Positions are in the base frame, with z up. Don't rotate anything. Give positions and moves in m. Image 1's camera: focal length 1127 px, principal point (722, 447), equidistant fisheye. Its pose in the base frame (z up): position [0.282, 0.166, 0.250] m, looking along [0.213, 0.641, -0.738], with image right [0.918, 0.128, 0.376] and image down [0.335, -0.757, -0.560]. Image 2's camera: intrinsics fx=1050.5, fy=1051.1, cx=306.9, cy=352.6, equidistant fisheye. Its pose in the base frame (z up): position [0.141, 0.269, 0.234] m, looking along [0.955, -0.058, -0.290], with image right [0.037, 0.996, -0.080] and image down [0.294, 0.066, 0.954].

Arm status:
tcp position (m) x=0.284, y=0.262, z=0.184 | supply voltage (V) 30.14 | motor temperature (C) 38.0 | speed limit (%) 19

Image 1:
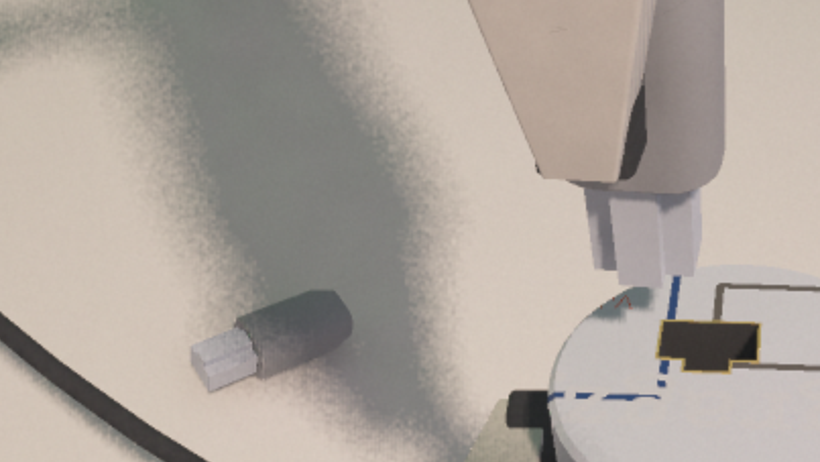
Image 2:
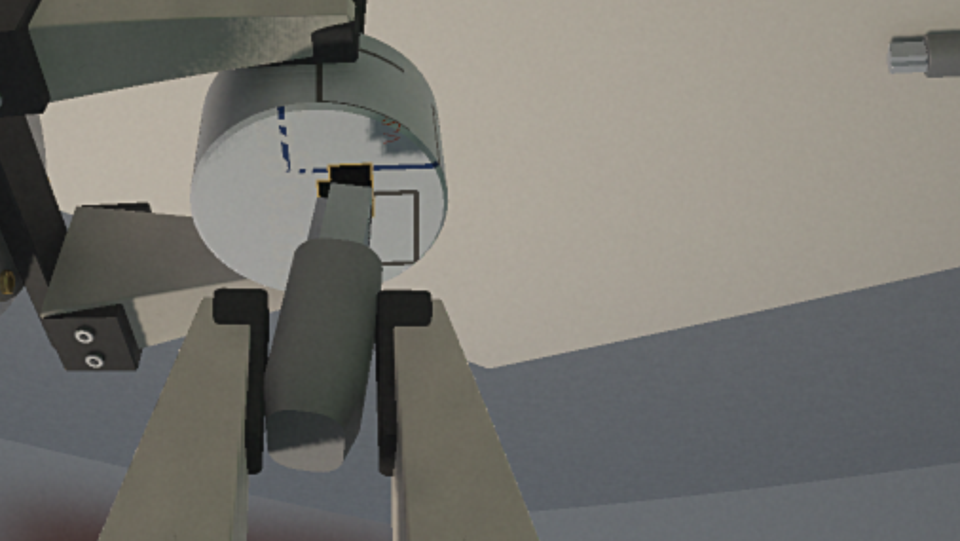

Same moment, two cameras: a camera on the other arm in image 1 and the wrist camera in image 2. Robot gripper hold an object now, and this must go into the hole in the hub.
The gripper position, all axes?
x=0.284, y=0.262, z=0.184

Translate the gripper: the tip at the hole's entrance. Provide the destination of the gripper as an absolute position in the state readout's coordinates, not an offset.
x=0.295, y=0.262, z=0.175
